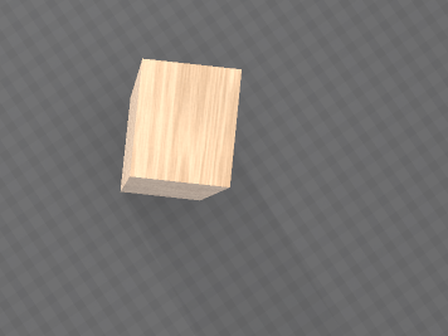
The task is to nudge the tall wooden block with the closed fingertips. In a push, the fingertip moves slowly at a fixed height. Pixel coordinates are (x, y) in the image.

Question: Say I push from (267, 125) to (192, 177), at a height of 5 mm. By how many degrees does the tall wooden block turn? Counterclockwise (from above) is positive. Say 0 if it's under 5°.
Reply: -20

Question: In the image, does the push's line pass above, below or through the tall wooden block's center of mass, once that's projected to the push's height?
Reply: Below it

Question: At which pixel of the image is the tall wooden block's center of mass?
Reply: (174, 137)

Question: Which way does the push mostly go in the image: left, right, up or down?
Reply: left
